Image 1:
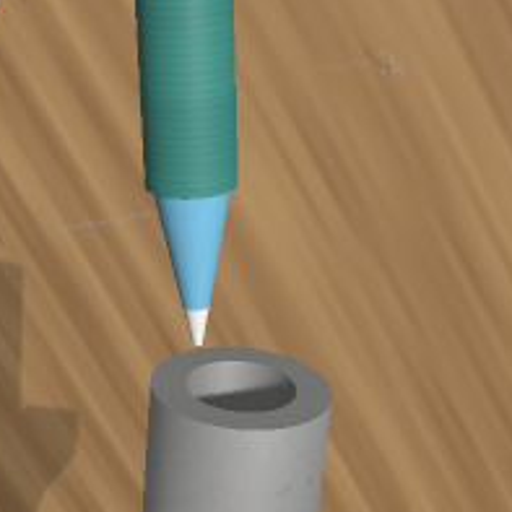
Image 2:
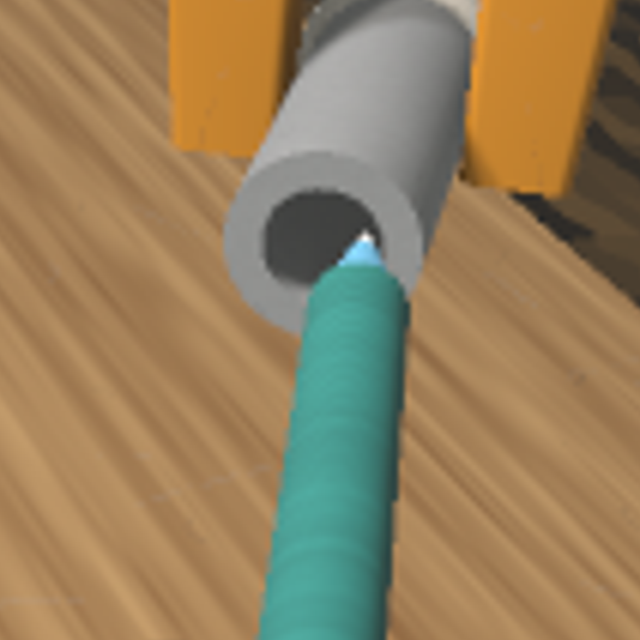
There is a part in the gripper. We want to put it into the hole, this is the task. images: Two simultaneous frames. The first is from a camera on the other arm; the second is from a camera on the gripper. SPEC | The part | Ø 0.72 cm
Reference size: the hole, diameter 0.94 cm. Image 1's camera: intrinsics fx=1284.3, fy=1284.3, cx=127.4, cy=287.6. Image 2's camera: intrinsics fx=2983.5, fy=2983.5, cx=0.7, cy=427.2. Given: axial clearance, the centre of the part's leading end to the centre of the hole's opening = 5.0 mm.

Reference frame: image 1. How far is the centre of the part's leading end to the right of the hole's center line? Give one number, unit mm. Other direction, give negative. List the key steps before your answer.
Leading end at x=197, y=343, hole at x=240, y=385
Gap along the axis ≈ 5.0 mm
Pushed straight in, it lands at x=193, y=398
Its miss has a component of 46.3 px left
Scale that way ≈ 12.04 px/mm
Offset = 46.3 / 12.04 = 3.8 mm
Answer: -3.8
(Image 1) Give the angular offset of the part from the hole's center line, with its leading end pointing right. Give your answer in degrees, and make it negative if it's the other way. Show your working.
Leading end at x=197, y=343
20 mm back along its center line: x=188, y=101
If it were straight, that would be at x=216, y=102
The difference has a component of 27.9 px left
At about 13.37 px/mm, that's 27.9 / 13.37 = 2.1 mm
Its tail end leans asin(2.1 / 20) = 6° that way, so its leading end points right
Answer: 6
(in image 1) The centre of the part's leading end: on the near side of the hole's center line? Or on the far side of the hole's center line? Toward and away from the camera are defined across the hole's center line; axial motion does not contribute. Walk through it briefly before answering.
Image 1: leading end at x=197, y=343, hole at x=240, y=385
Image 2: leading end at x=366, y=238, hole at x=322, y=246
Let g be the gap along the axis, d the offset away from image 1's camera, and s the offset to the right in image 1
s ≈ -3.8 mm
In image 1 it looks 3.0 mm out along the axis: 0.89 g + 0.45 d + 0.01 s = 3.0
In image 2 it looks -1.8 mm out along the axis: 0.4 g + 0.87 d + 0.28 s = -1.8
Solving: g = 5.0 mm, d = -3.1 mm
Answer: Near side
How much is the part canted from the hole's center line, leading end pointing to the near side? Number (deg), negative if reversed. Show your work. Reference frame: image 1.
Leading end at x=197, y=343
20 mm back along its center line: x=188, y=101
If it were straight, that would be at x=216, y=102
The difference has a component of 0.1 px to the far side
At about 3.37 px/mm, that's 0.1 / 3.37 = 0.0 mm
Its tail end leans asin(0.0 / 20) = 0° that way
Answer: 0
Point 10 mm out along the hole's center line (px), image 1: x=251, y=276
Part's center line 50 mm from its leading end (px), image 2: x=331, y=555
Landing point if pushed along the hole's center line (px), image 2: x=375, y=214
